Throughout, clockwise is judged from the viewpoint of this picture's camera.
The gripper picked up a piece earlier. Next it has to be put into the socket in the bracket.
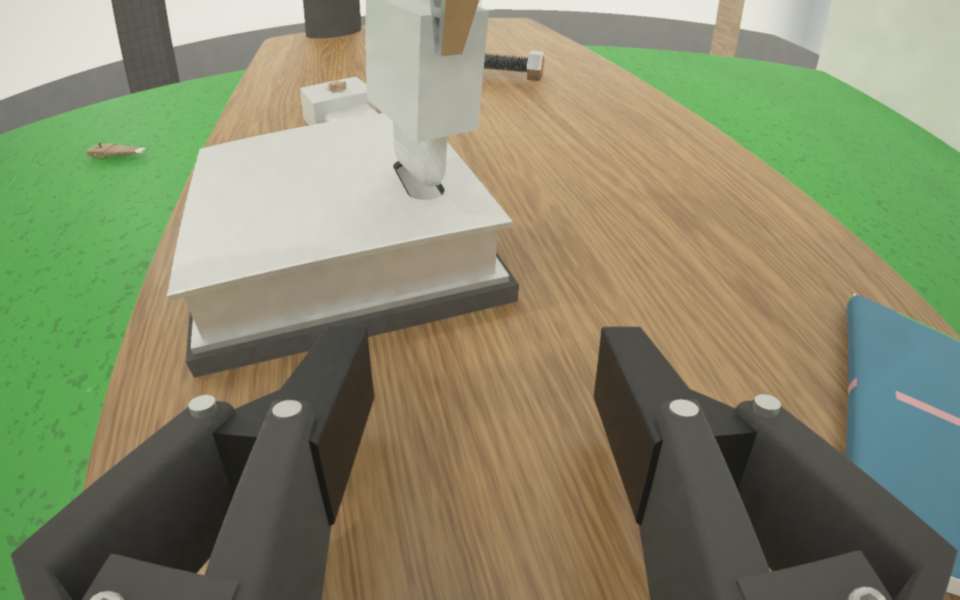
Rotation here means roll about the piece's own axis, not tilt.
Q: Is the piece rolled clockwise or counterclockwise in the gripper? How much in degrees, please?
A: counterclockwise, 8°

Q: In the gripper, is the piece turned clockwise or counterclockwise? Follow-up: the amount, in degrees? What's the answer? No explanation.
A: counterclockwise, 8°
